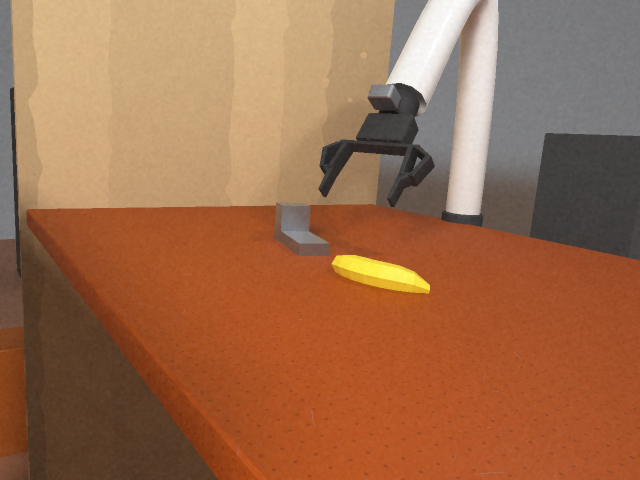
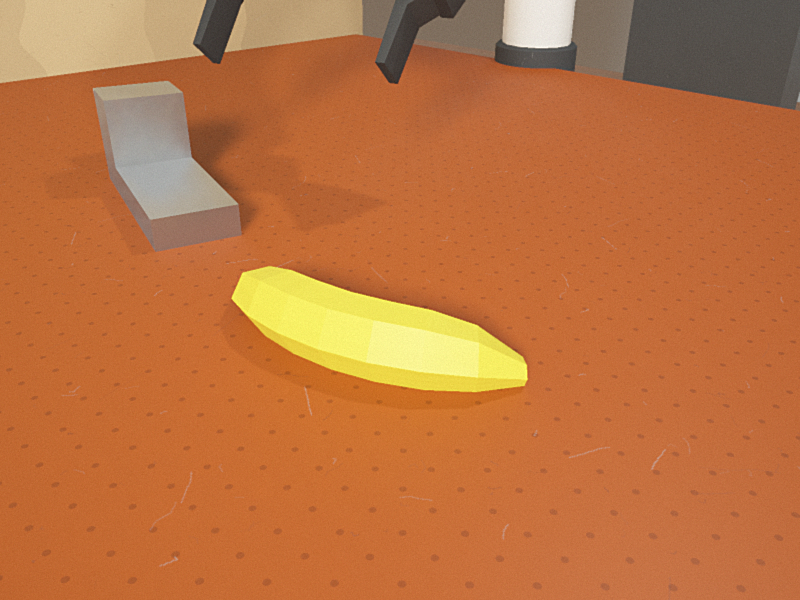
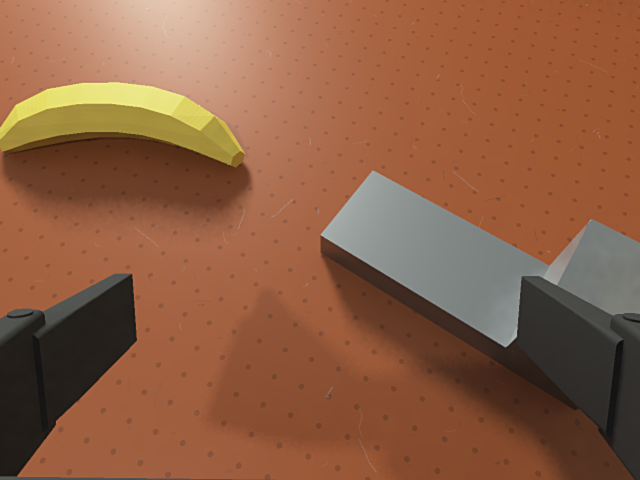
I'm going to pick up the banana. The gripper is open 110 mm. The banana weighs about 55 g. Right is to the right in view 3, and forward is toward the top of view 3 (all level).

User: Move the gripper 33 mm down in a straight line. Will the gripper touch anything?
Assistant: No.
